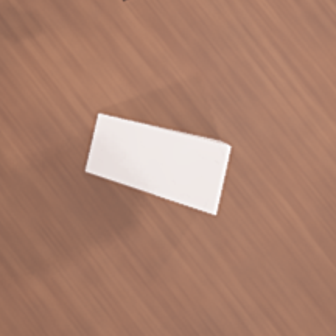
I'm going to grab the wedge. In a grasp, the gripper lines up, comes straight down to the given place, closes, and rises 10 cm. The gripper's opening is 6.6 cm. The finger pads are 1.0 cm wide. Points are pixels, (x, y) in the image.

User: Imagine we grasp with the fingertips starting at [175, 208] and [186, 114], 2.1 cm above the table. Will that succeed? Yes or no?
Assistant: Yes
